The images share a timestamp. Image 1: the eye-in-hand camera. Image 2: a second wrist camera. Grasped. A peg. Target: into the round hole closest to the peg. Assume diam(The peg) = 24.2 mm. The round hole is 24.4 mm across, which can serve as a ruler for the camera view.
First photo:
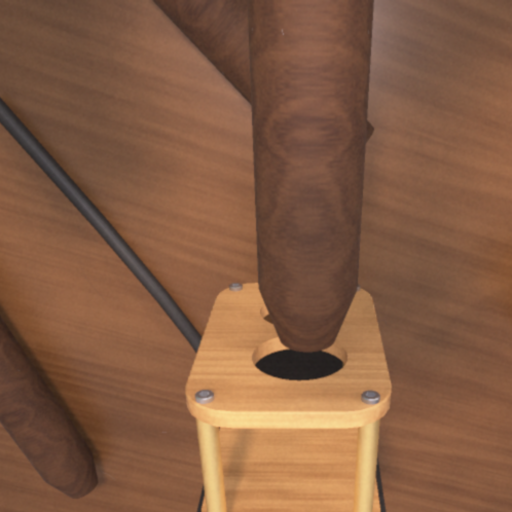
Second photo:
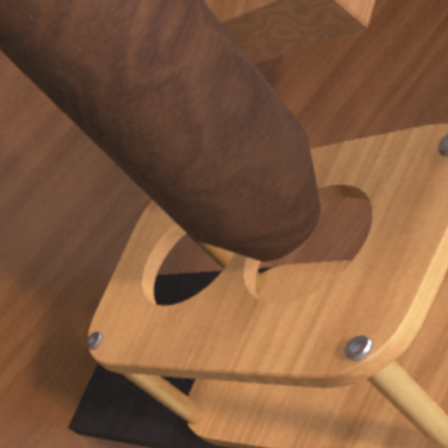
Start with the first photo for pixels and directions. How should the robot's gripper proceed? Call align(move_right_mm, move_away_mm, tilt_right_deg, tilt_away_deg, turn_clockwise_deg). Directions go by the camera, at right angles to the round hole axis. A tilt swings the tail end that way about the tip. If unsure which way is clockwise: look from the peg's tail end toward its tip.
align(-2.0, -3.6, 0, 1, 0)
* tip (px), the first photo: [307, 338]
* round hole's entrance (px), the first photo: [299, 356]
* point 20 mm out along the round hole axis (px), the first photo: [299, 281]
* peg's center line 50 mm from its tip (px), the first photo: [309, 128]
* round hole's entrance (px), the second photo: [304, 244]
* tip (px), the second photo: [282, 227]
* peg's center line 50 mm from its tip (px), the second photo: [118, 44]
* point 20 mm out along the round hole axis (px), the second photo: [245, 181]
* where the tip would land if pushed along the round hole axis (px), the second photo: [291, 236]
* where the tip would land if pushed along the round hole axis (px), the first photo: [307, 349]
